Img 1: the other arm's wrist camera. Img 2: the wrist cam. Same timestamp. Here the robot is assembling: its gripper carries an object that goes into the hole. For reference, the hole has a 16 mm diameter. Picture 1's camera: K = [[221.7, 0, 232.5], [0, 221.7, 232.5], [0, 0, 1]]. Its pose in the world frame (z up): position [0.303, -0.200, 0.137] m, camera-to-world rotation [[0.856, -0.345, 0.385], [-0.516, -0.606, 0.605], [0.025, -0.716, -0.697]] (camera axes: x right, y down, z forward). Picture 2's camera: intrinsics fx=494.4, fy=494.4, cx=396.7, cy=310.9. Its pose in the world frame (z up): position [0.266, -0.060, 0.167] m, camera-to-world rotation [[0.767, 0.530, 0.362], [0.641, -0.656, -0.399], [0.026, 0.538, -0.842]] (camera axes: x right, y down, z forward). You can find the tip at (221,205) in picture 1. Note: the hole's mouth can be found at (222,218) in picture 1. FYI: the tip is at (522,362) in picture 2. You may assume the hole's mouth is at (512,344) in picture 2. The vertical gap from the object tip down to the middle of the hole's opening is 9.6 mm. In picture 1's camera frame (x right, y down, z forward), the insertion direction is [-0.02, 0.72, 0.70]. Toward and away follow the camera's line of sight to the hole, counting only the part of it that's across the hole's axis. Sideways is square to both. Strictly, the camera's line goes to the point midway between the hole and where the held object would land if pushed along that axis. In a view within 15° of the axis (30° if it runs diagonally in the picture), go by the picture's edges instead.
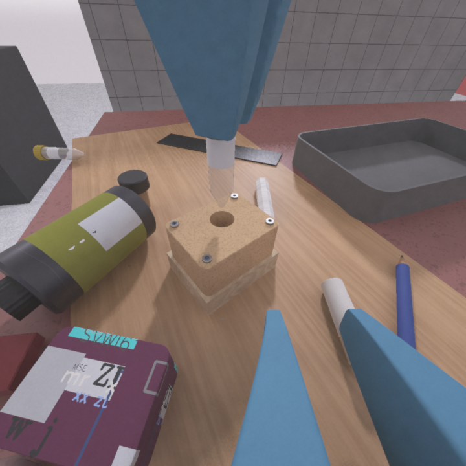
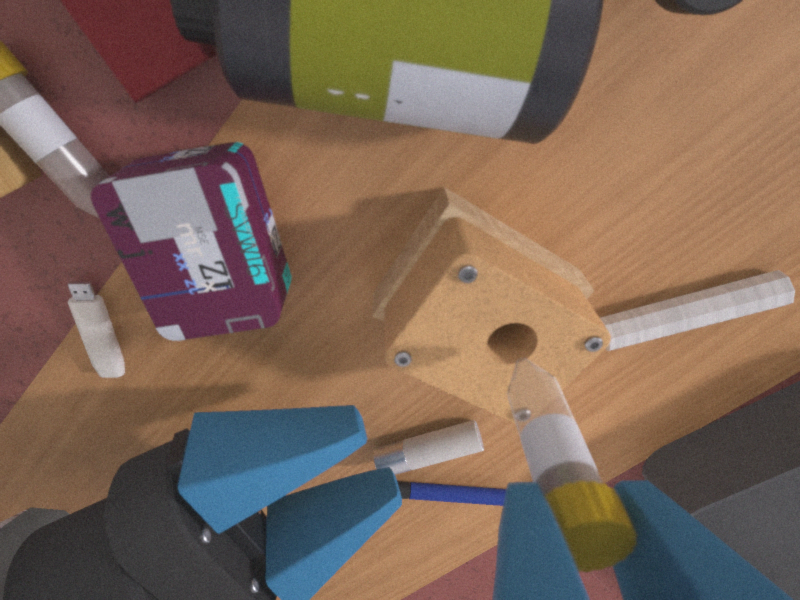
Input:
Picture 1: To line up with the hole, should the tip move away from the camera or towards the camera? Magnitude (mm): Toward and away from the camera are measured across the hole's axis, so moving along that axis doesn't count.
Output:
0.9 mm towards
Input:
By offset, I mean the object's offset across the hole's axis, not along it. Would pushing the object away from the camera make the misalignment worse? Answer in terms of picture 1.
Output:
Yes
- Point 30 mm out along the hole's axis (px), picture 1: (221,177)
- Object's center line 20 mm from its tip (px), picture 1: (221,176)
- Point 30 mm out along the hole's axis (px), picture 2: (537,412)
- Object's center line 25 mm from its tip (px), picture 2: (545,424)
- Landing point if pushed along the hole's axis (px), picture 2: (514,342)
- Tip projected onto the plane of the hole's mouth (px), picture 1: (221,217)
